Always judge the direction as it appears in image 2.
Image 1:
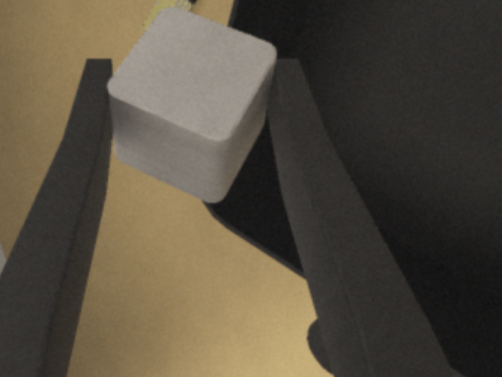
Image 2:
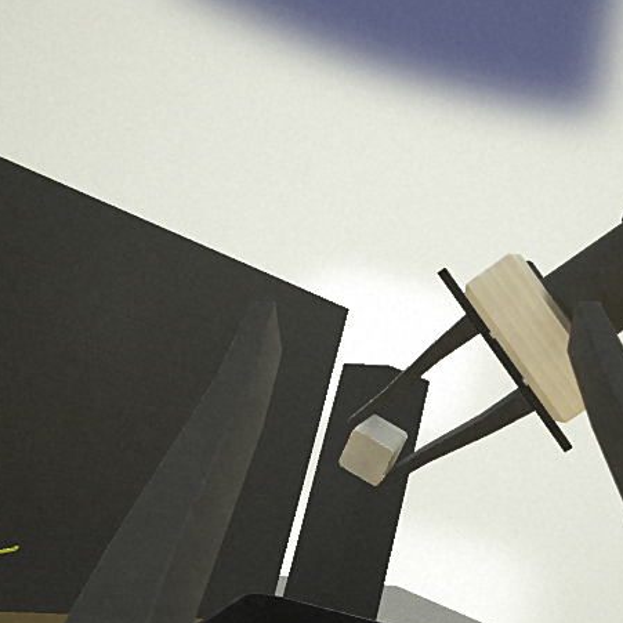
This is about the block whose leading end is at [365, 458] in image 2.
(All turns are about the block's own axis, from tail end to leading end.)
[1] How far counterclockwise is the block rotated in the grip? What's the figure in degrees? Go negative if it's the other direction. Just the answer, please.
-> 28

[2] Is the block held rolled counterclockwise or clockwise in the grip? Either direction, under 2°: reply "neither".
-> counterclockwise
